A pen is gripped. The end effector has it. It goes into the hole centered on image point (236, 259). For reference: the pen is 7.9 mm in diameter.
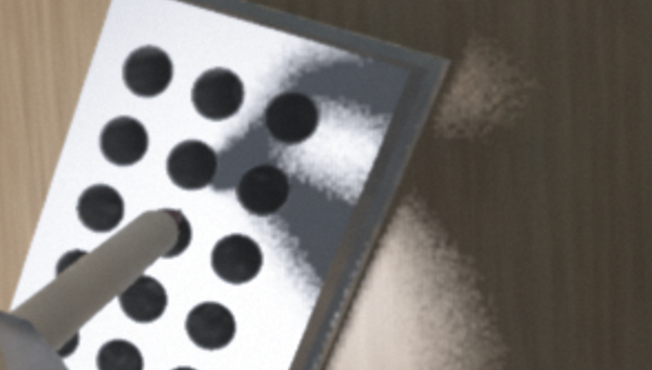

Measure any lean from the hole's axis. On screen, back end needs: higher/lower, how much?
Higher, 7°
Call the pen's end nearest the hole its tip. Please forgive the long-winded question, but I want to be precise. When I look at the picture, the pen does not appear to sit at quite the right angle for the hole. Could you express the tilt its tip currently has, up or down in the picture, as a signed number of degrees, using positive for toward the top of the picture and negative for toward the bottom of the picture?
+7°
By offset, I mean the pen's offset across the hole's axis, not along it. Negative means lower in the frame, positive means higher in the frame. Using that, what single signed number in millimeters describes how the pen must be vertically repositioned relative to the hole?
-10.7 mm
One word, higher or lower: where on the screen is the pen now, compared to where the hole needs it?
higher
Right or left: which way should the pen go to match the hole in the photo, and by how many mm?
Right, 6.9 mm
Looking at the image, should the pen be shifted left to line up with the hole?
No
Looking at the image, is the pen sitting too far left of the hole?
Yes
